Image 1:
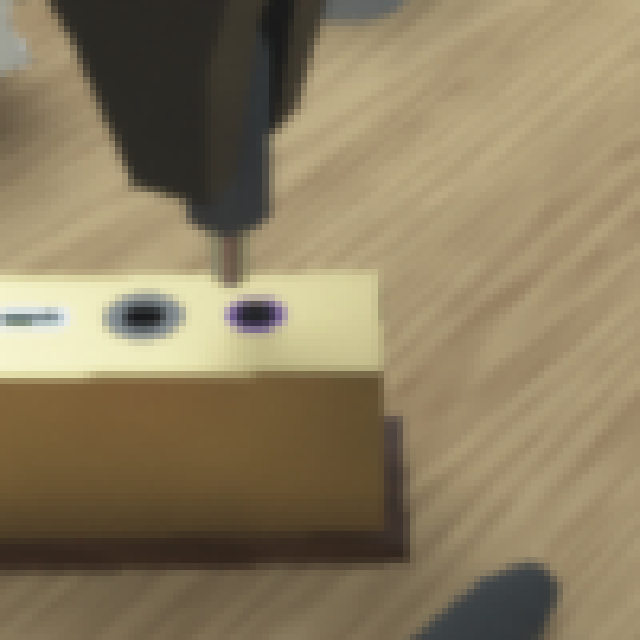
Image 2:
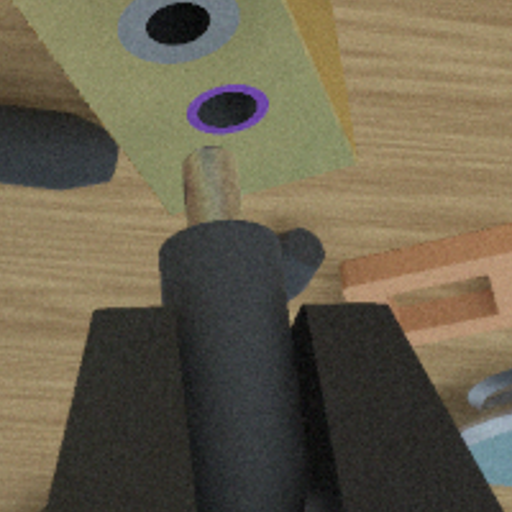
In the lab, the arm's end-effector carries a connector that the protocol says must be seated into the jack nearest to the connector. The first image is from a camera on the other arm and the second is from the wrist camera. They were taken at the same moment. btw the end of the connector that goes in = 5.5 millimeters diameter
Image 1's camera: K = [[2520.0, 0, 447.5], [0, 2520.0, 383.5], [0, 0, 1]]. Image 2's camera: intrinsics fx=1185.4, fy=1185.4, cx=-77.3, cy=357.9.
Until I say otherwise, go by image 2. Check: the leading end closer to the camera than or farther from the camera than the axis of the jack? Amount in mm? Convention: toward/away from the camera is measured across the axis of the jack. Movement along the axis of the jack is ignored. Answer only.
2 mm closer
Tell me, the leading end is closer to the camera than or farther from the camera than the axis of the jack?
Closer
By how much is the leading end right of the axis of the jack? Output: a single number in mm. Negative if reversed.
-2
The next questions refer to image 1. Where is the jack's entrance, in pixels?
(255, 314)
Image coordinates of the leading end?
(231, 279)
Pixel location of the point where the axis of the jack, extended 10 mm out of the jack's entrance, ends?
(253, 254)
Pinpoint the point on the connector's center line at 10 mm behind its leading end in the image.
(228, 217)
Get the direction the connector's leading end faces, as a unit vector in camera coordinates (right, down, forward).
[-0.02, 0.79, 0.61]
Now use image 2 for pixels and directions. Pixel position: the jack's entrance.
(227, 109)
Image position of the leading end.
(208, 157)
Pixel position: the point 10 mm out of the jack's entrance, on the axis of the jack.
(236, 190)
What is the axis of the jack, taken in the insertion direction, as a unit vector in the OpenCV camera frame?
[0.02, -0.90, 0.43]
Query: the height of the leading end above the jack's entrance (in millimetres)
7
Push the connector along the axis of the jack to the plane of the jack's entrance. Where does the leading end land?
(202, 99)
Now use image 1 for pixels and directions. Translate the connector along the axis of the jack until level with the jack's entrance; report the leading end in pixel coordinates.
(233, 322)
